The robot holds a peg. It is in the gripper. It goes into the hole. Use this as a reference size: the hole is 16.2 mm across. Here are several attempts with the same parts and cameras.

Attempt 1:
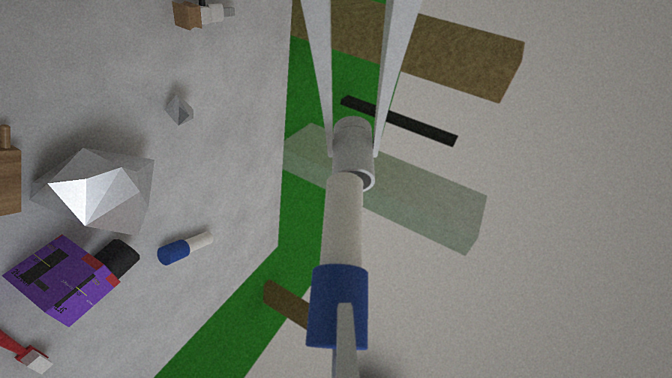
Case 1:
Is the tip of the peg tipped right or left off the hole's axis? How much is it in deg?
2.8° right
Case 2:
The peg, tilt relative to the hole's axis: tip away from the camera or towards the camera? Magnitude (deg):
4.8° towards
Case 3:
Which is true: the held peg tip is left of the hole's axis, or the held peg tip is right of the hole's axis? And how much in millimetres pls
3.7 mm left
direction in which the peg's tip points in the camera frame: [0.06, -0.87, 0.48]

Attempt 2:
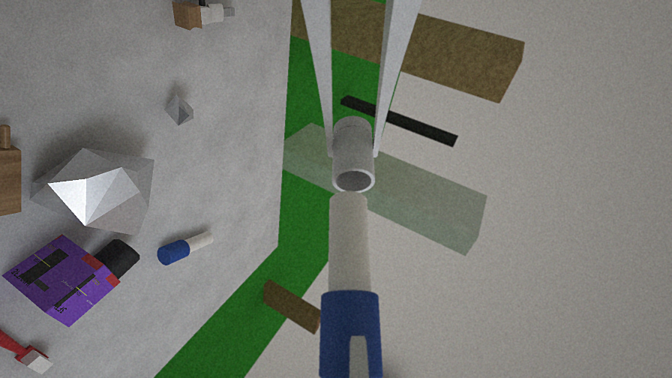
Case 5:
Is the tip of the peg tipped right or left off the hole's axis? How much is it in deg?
0.2° left
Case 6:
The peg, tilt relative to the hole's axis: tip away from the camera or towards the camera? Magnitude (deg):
5.6° towards
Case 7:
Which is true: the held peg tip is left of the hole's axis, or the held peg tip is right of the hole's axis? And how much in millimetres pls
2.4 mm left
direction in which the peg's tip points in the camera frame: [0.01, -0.88, 0.48]

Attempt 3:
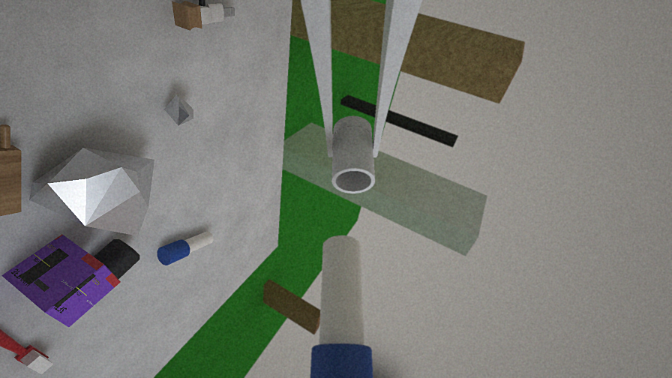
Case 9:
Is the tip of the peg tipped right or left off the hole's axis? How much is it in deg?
0.0°
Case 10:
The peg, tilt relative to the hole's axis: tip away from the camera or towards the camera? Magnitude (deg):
0.0°
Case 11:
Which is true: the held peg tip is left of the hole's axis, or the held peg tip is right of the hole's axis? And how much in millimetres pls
5.2 mm left
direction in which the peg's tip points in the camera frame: [0.01, -0.83, 0.56]

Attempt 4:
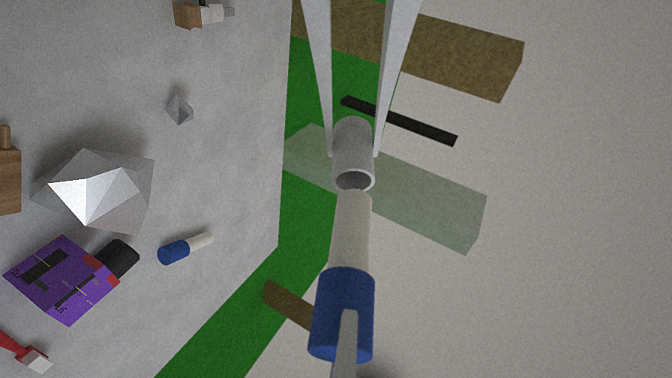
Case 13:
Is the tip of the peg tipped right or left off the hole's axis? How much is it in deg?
5.4° right
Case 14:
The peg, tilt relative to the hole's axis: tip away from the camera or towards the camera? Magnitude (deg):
8.2° away
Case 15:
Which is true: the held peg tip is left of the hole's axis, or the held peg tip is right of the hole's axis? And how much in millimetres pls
0.5 mm right
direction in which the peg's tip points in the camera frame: [0.12, -0.74, 0.66]

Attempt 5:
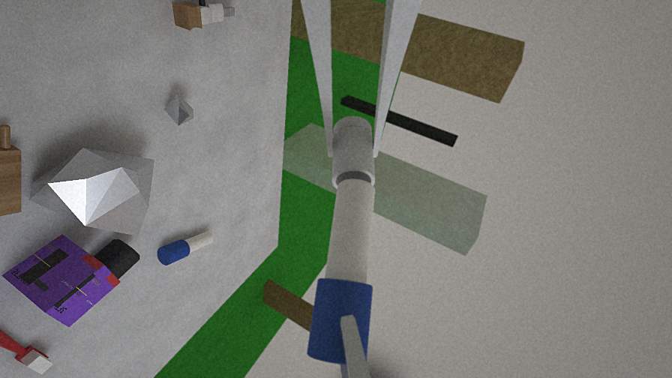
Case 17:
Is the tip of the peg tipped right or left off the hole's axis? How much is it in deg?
7.6° right
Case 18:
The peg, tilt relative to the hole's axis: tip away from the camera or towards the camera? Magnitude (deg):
12.7° towards
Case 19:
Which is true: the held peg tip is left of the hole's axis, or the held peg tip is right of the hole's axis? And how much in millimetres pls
1.3 mm right
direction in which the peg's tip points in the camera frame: [0.13, -0.93, 0.35]

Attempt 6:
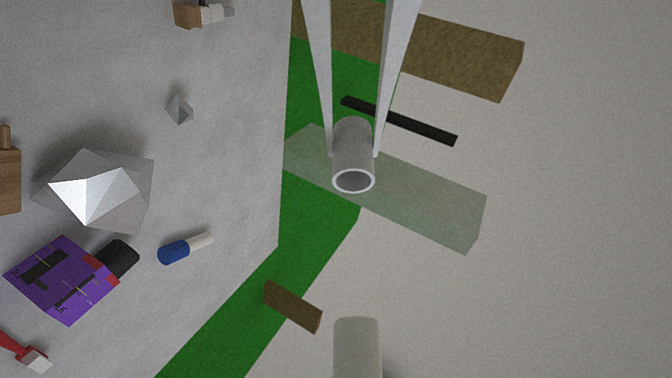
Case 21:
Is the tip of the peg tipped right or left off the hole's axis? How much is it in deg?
0.0°
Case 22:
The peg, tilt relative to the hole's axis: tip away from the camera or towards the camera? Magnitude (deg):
0.0°
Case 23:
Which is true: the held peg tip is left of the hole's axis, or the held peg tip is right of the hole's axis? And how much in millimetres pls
0.0 mm
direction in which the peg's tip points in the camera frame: [0.01, -0.83, 0.56]

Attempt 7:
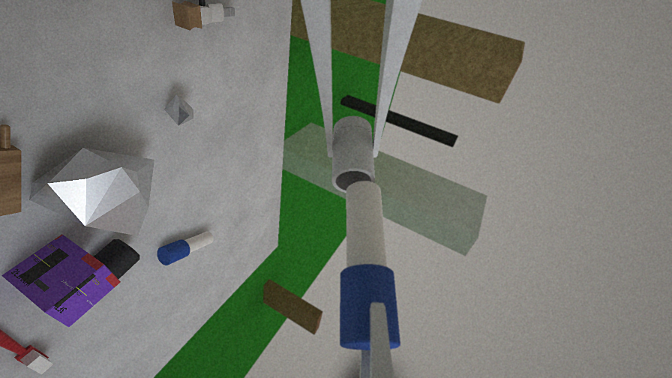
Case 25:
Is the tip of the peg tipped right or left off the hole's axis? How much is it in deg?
0.0°
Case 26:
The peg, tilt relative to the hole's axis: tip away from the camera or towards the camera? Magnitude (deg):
0.0°
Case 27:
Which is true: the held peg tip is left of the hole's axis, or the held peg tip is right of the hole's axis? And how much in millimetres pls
4.4 mm right
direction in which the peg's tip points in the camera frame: [0.01, -0.83, 0.56]

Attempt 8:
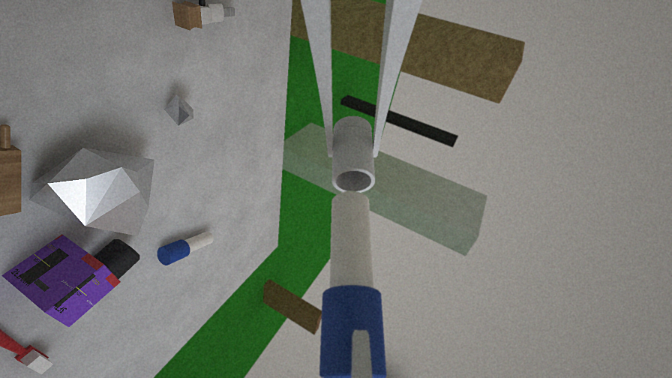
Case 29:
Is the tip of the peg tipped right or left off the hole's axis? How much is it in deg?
0.0°
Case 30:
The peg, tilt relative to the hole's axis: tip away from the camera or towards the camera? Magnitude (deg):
0.0°
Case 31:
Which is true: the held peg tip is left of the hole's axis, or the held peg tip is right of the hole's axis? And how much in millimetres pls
1.5 mm left
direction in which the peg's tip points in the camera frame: [0.01, -0.83, 0.56]
